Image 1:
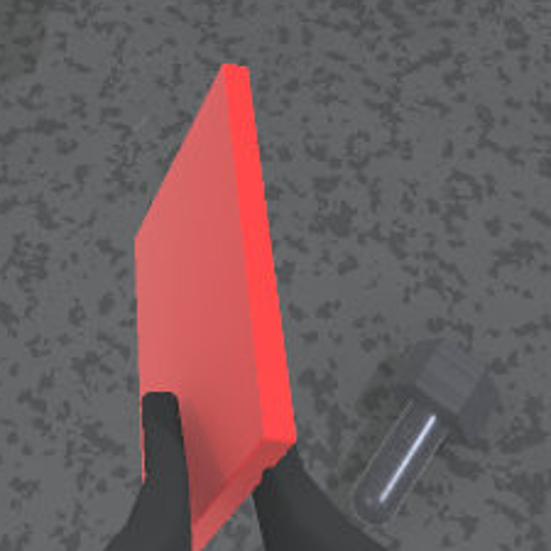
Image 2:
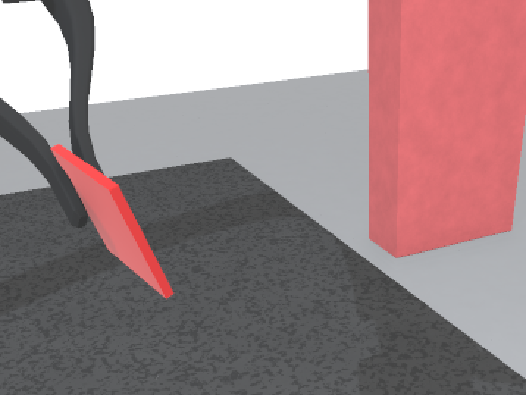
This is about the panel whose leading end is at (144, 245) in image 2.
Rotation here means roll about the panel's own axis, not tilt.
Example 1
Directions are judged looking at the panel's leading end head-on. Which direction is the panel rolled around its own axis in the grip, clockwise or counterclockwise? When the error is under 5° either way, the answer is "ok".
Counterclockwise
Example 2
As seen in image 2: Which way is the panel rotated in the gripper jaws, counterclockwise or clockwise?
Counterclockwise
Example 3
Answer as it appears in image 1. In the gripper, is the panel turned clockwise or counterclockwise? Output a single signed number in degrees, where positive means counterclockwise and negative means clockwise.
-17
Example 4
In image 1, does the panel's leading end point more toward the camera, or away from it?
Away
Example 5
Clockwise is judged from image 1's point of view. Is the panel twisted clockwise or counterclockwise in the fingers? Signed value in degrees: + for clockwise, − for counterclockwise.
17
